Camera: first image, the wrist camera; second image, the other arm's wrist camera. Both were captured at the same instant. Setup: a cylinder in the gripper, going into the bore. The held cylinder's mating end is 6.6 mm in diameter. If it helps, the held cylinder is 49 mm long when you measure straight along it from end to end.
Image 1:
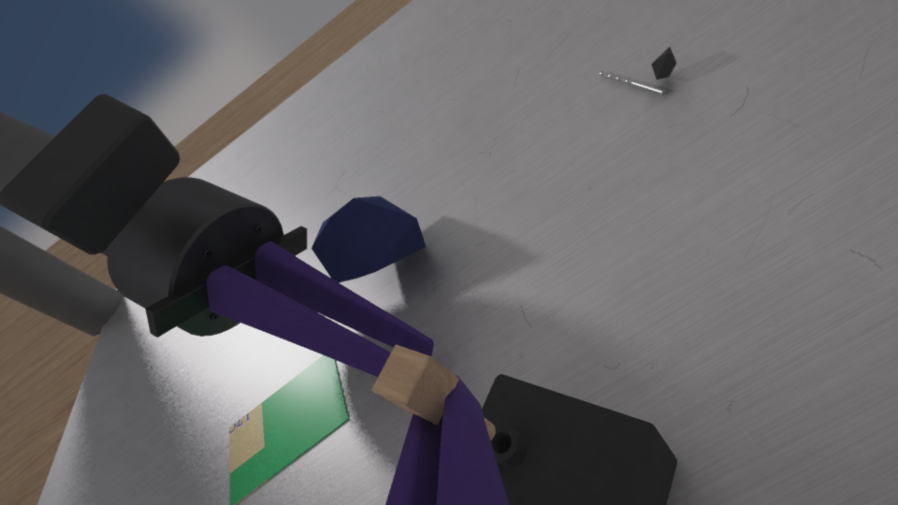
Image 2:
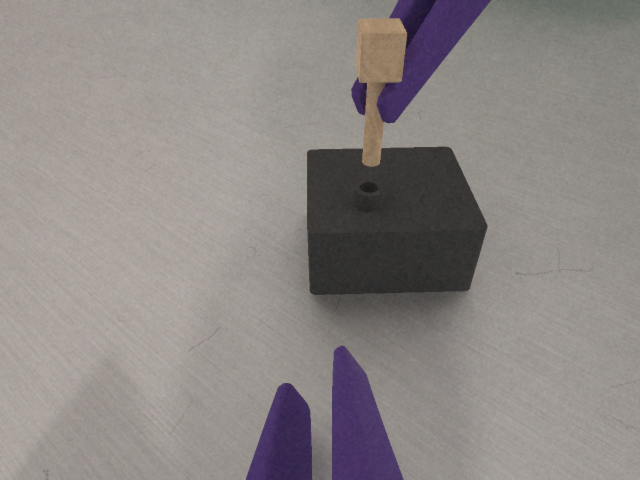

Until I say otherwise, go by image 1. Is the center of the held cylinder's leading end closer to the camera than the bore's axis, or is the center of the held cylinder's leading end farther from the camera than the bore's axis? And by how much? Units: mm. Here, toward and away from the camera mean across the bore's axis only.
0 mm
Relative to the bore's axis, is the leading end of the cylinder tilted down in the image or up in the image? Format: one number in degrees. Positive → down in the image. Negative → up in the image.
0
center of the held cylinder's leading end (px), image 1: (486, 432)
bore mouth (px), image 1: (501, 442)
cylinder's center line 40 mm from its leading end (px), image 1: (417, 385)
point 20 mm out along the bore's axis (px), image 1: (473, 423)
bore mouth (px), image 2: (369, 187)
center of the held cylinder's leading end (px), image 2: (371, 161)
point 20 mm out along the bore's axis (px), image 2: (372, 141)
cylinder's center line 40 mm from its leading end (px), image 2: (379, 53)
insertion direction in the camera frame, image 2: [0.01, 0.76, 0.65]
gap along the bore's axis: 12 mm
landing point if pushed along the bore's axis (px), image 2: (369, 187)
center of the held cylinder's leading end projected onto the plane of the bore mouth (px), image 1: (501, 442)
